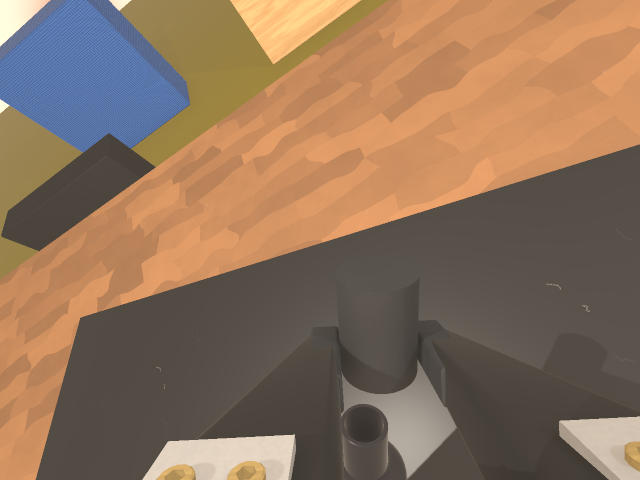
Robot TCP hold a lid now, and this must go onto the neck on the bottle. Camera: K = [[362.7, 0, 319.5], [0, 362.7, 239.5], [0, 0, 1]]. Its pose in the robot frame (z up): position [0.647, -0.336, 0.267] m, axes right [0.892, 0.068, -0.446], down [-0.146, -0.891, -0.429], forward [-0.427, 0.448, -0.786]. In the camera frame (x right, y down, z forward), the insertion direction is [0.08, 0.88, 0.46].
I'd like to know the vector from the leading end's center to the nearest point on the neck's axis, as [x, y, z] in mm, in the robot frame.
[-5.1, 2.6, -0.2]
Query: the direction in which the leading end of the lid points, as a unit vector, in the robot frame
[-0.22, -0.67, -0.71]
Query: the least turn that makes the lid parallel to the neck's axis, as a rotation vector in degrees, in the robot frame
[7, 1, -3]
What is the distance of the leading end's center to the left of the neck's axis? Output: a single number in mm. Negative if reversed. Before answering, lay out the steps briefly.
Leading end at (378, 367), neck at (364, 423)
Gap along the axis ≈ 29.4 mm
Pushed straight on, it lands at (378, 434)
Its miss has a component of 14.8 px right
Scale that way ≈ 3.15 px/mm
Offset = 14.8 / 3.15 = 4.7 mm
Final answer: -4.7
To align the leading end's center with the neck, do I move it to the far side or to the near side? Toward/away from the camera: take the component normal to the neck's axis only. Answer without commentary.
far side
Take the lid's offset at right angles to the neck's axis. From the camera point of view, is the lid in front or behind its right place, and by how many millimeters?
In front, 3.4 mm
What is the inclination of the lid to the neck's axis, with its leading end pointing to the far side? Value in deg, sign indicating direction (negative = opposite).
-7
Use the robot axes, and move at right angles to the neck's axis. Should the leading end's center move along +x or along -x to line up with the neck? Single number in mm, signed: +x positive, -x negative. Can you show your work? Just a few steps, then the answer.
Move right ≈ -4.7 mm, along [0.94, 0.03, -0.33]
Move to the far side ≈ 3.4 mm, along [-0.21, 0.82, -0.54]
x: -4.7 × 0.94 + 3.4 × -0.21 = -5.1 mm
Final answer: -5.1
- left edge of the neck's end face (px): (340, 422)
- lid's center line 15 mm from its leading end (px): (377, 320)
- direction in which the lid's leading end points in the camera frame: [0.07, 0.94, 0.35]
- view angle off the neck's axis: 35°
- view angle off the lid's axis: 50°
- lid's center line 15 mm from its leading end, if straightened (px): (378, 325)
